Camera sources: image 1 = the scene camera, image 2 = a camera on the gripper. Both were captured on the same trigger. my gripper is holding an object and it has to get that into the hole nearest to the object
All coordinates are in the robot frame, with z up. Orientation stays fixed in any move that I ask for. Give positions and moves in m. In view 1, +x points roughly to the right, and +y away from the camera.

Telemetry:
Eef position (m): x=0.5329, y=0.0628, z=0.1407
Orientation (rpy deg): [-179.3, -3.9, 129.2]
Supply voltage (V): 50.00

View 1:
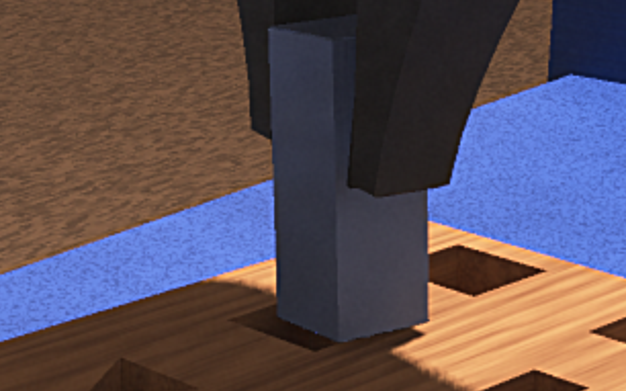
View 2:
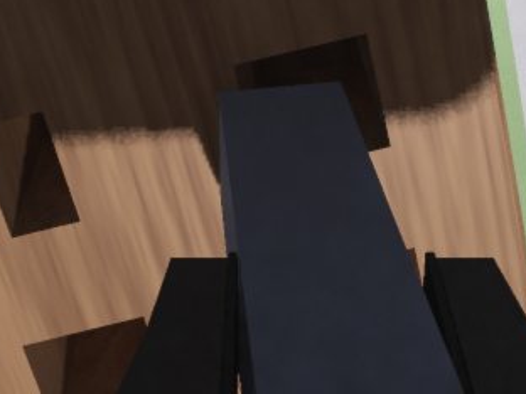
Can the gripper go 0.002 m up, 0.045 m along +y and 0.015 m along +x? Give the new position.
x=0.5479, y=0.1078, z=0.1427
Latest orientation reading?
[-179.3, -3.9, 129.2]
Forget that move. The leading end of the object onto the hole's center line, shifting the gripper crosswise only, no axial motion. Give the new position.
x=0.5267, y=0.0639, z=0.1407
